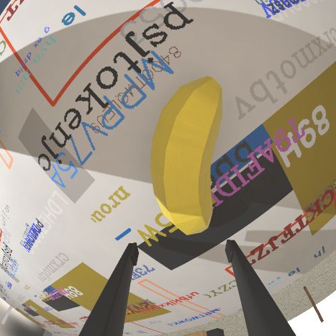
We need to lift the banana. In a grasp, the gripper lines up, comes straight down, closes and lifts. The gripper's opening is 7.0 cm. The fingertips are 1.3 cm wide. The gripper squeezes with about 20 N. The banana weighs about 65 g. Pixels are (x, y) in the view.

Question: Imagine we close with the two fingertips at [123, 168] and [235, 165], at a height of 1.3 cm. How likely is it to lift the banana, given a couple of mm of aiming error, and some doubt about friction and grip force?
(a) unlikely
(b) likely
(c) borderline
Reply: b
